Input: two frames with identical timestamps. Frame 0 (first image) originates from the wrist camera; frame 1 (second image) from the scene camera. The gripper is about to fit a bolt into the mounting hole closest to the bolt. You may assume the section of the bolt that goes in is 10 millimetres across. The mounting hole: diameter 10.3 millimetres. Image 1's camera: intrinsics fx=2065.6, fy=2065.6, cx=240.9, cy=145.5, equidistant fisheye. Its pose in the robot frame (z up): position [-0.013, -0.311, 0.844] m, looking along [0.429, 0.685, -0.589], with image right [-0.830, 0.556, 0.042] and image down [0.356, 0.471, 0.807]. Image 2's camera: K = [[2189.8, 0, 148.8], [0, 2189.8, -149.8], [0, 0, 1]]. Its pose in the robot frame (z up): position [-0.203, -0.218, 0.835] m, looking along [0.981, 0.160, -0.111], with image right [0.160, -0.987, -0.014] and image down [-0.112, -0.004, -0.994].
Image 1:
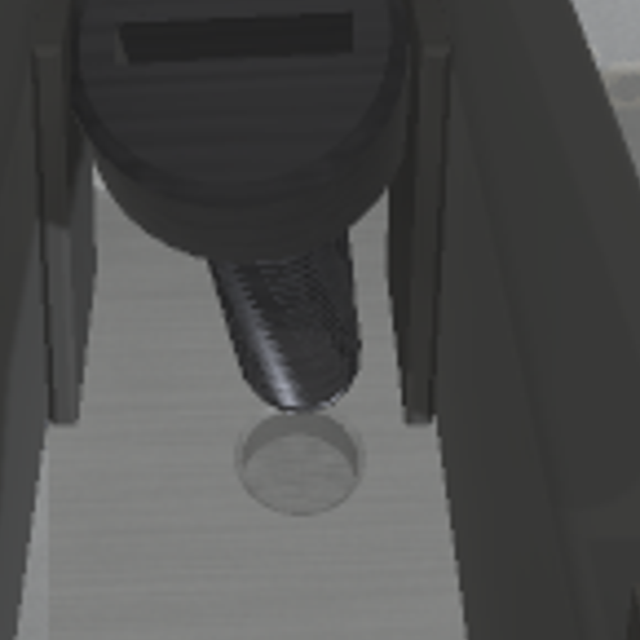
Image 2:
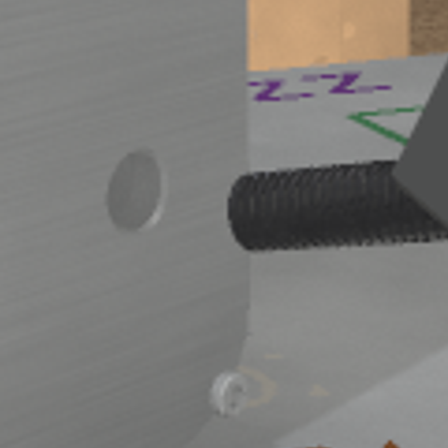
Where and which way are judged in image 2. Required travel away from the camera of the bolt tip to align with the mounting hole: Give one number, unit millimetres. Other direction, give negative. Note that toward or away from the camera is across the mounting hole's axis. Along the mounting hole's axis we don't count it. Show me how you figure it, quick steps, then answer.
Image 2: leading end at (249, 212), mounting hole at (138, 192)
Image 1: leading end at (300, 356), mounting hole at (300, 456)
Let g be the gap along the axis, d the offset away from image 2's camera, and s the offset downward in image 2
s ≈ -0.7 mm
In image 2 it looks 14.0 mm out along the axis: 0.75 g + 0.66 d = 14.0
In image 1 it looks -0.4 mm across the axis (right is positive): -0.97 d + 0.25 s = -0.4
Solving: g = 18.5 mm, d = 0.2 mm
Final answer: -0.2
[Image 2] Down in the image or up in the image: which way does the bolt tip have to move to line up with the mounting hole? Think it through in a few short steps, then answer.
Leading end at (249, 212), mounting hole at (138, 192)
Gap along the axis ≈ 18.5 mm
Pushed straight in, it lands at (140, 187)
Its miss has a component of 5.2 px up in the image
Scale that way ≈ 7.82 px/mm
Offset = 5.2 / 7.82 = 0.7 mm
Final answer: down
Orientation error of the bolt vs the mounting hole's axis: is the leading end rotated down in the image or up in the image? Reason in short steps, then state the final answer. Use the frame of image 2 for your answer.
Leading end at (249, 212)
20 mm back along its center line: (385, 202)
If it were straight, that would be at (379, 243)
The difference has a component of 41.2 px up in the image
At about 8.58 px/mm, that's 41.2 / 8.58 = 4.8 mm
Its rear end leans asin(4.8 / 20) = 14° that way, so its leading end points down in the image
Final answer: down
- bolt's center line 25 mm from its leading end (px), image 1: (277, 248)
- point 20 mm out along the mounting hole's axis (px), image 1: (306, 340)
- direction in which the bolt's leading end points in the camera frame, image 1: [0.09, 0.39, 0.92]
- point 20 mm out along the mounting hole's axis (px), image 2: (256, 220)
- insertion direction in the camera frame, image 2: [-0.73, -0.07, 0.68]
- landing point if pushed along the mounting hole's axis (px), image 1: (295, 462)
